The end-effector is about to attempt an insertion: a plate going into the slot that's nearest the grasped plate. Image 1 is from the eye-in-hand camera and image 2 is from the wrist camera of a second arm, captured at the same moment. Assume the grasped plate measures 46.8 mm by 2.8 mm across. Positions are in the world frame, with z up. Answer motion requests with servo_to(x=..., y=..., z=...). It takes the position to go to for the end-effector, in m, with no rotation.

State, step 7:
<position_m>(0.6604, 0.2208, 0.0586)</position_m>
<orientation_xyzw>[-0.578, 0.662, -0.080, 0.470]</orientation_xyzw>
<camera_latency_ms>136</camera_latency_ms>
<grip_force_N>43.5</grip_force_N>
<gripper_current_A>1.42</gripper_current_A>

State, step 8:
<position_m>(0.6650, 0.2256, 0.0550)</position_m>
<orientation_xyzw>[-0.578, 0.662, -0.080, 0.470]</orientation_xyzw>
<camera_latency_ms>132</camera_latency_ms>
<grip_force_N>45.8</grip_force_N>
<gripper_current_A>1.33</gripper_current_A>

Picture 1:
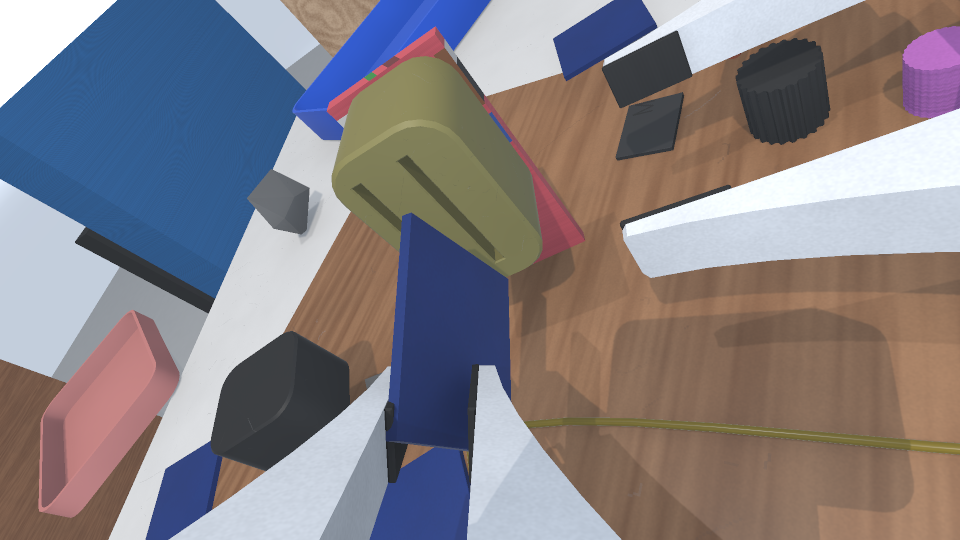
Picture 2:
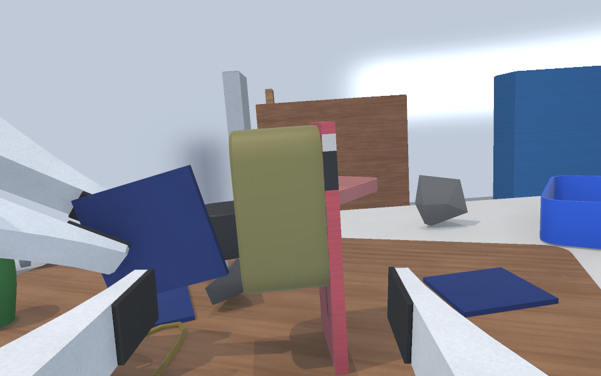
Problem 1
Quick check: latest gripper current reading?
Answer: 1.33 A
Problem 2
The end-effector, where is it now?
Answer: (0.6650, 0.2256, 0.0550)
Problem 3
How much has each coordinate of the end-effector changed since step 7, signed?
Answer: (0.0046, 0.0048, -0.0036)
